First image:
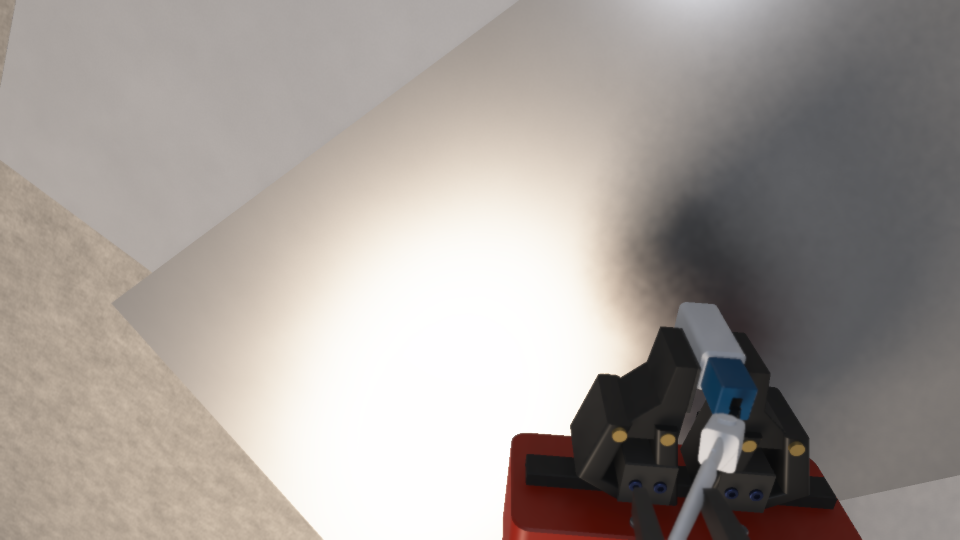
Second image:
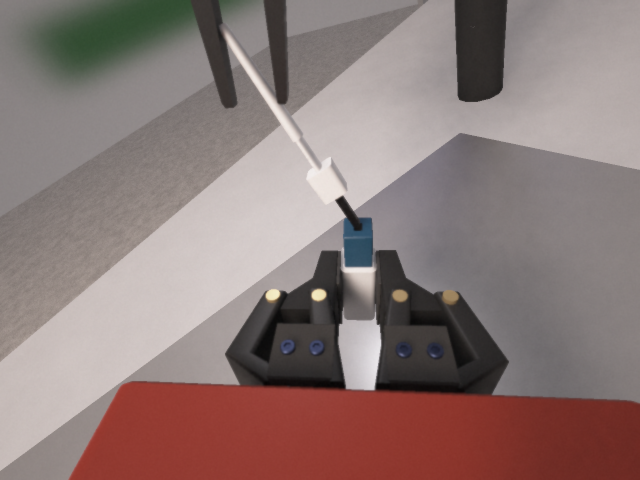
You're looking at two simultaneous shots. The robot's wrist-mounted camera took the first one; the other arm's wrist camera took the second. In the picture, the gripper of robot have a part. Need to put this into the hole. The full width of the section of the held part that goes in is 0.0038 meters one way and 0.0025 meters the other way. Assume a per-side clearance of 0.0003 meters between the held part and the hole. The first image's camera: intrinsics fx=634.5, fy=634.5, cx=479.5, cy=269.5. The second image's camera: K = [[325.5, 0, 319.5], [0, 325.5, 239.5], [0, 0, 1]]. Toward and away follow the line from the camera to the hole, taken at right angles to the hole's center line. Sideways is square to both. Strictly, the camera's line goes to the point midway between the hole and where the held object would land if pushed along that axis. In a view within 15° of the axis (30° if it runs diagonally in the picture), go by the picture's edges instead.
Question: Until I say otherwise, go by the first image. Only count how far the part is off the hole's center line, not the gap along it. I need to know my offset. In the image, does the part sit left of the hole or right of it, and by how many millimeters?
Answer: Left of it, 1 mm
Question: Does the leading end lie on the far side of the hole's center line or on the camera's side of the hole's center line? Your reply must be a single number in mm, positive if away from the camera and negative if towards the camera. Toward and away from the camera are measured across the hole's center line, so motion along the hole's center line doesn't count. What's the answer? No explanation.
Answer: 1
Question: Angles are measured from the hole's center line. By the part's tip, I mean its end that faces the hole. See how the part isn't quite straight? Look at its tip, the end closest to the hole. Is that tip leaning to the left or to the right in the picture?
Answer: Right
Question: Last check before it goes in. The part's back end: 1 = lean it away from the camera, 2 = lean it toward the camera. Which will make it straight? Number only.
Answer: 1
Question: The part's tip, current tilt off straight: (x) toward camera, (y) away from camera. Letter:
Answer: y
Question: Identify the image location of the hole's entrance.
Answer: (735, 404)
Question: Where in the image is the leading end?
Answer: (736, 412)
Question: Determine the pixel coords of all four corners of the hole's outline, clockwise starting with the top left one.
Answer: (732, 397), (743, 398), (739, 410), (728, 409)
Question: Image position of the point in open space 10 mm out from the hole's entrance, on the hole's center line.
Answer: (747, 428)
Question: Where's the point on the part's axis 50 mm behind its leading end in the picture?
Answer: (691, 507)
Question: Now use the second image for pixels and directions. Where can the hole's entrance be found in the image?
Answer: (357, 226)
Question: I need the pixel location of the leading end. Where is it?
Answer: (357, 224)
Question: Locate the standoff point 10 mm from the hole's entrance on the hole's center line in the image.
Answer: (357, 202)
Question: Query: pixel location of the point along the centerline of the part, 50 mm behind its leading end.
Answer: (265, 90)
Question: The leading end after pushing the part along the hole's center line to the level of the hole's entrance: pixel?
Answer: (357, 229)
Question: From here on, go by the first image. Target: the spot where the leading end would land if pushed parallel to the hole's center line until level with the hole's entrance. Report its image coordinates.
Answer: (733, 407)
